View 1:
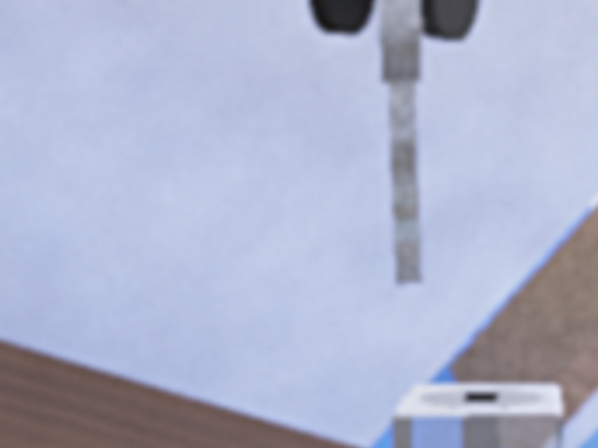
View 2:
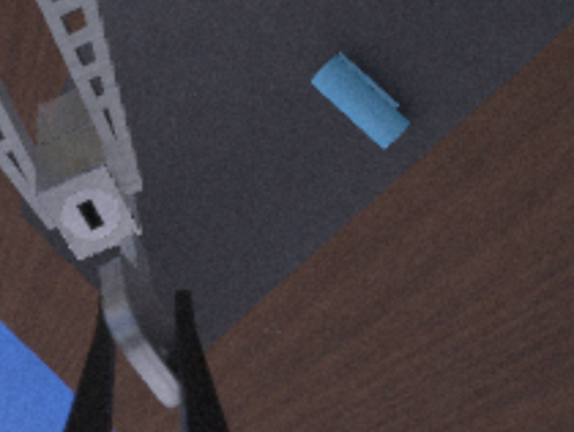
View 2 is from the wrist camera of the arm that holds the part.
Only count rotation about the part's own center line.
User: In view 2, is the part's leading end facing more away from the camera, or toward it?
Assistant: away
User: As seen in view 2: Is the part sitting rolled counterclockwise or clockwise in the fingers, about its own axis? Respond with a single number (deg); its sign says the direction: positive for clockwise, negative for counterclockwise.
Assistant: -30
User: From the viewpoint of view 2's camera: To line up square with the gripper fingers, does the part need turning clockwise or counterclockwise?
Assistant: clockwise
